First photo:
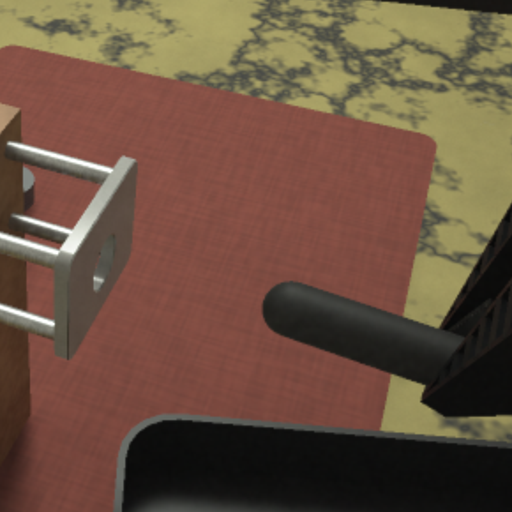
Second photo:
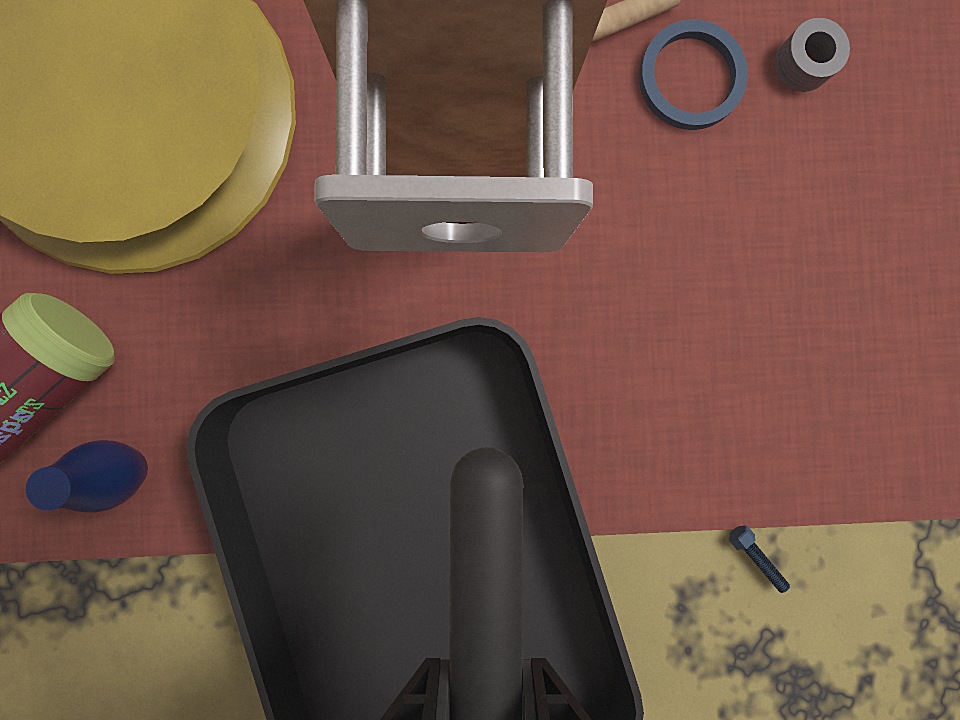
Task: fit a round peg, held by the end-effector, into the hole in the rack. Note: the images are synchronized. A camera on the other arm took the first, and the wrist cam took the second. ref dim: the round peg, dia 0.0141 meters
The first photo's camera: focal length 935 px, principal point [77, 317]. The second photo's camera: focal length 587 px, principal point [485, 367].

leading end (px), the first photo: [263, 300]
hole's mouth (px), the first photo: [104, 263]
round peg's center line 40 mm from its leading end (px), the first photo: [422, 353]
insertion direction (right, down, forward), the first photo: [-0.92, -0.29, 0.26]
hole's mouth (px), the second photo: [460, 233]
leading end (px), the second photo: [486, 448]
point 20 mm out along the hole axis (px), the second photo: [460, 337]
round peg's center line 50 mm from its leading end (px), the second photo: [485, 704]
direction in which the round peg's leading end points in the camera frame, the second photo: [0.00, -1.00, -0.02]
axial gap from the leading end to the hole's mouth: 41.2 mm
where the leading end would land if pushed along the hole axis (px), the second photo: [486, 235]
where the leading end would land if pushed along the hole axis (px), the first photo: [111, 255]
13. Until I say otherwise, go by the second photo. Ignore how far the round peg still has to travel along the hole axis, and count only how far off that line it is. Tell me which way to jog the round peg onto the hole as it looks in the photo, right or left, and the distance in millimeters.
Left, 4.9 millimeters
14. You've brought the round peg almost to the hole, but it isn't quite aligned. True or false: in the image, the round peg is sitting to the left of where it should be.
False
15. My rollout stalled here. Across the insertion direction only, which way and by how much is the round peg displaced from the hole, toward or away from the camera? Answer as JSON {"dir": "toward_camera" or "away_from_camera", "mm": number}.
{"dir": "away_from_camera", "mm": 1.5}
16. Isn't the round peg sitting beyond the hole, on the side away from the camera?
Yes
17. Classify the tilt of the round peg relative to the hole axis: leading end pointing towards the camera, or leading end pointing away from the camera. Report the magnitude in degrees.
towards, 3°
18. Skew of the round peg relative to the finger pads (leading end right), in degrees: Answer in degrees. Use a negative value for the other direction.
0
